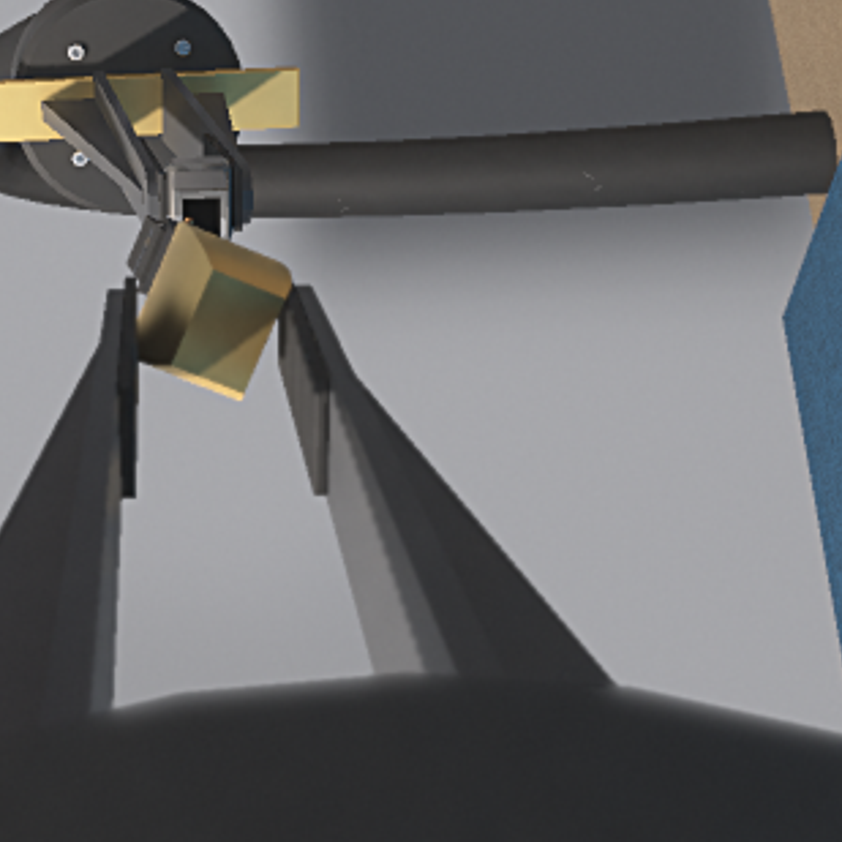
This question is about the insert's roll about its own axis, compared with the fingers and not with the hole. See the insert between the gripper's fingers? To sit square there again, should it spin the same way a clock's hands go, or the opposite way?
It should spin the opposite way to a clock's hands, by 24.6°.

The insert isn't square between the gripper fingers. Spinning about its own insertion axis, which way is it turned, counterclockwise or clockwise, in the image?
clockwise

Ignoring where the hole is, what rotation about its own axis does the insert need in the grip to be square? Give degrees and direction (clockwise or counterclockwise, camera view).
24.6° counterclockwise

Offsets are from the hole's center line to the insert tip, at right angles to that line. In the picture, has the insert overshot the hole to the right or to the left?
It has overshot to the left.

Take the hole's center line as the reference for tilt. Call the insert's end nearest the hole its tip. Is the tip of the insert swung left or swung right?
It's swung left.

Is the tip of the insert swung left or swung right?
It's swung left.

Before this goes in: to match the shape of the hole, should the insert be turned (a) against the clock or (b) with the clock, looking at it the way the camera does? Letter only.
a

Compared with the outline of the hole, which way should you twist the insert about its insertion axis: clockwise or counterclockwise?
Twist it counterclockwise.

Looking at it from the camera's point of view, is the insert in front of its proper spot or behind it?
front

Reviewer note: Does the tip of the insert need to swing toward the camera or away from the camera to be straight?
The tip needs to swing 6.3° toward the camera.

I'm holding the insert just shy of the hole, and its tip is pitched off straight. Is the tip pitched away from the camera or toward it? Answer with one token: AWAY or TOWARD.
AWAY
